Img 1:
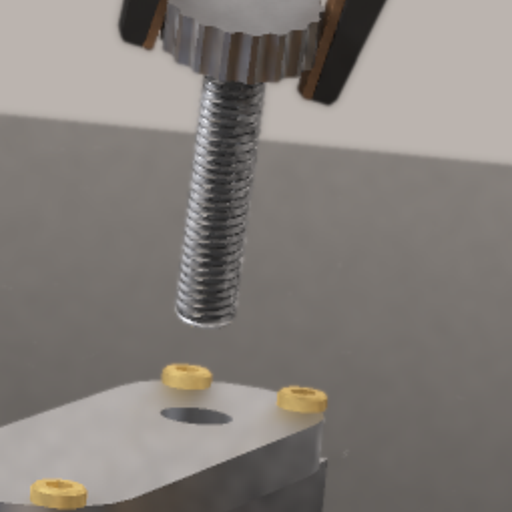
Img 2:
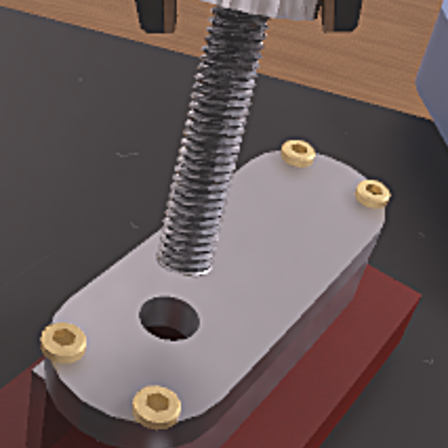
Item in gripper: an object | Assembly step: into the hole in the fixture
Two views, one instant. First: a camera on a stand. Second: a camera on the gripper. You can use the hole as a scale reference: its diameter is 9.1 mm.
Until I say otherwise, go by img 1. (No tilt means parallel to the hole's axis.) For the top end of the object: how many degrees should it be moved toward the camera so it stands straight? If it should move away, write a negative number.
-19°
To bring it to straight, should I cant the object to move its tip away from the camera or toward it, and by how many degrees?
Tip toward the camera, 19°
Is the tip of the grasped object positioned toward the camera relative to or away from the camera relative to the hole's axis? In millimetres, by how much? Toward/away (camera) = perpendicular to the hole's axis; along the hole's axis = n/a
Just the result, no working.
away, 1.7 mm
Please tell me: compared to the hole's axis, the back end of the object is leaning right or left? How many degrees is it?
right, 1°
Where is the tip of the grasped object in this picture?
(204, 314)
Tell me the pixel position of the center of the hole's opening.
(196, 415)
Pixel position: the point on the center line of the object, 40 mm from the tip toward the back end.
(241, 26)
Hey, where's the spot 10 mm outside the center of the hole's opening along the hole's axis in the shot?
(204, 337)
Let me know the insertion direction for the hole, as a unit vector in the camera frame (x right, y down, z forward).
[-0.10, 0.98, 0.17]
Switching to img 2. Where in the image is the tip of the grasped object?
(183, 264)
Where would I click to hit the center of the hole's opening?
(169, 318)
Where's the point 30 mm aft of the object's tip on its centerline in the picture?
(231, 55)
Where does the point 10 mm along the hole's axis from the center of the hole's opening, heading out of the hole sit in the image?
(181, 270)
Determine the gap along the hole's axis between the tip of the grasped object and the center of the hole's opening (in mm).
12.6 mm
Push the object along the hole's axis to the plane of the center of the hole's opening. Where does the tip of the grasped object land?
(168, 326)
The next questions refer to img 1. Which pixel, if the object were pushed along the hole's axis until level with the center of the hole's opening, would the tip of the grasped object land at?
(195, 412)
